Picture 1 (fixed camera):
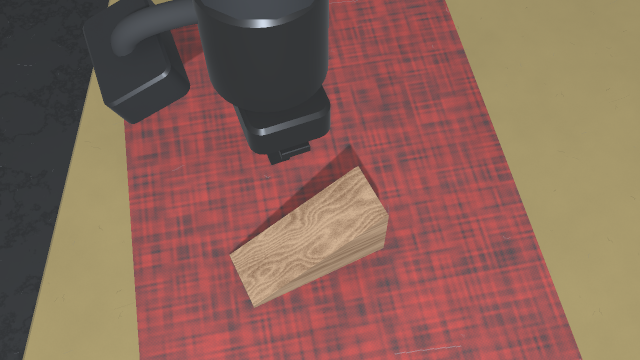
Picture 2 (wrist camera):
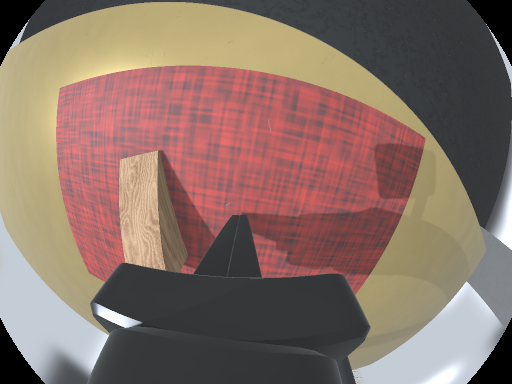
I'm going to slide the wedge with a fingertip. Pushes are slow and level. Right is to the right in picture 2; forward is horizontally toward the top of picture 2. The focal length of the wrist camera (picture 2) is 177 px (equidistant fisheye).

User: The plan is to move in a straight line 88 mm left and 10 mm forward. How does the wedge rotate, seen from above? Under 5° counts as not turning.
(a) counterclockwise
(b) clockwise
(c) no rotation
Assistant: a

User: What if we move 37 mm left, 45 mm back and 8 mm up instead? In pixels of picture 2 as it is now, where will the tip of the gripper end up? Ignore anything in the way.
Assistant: (198, 271)

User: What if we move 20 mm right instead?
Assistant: (267, 222)

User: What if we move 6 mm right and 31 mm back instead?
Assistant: (248, 255)
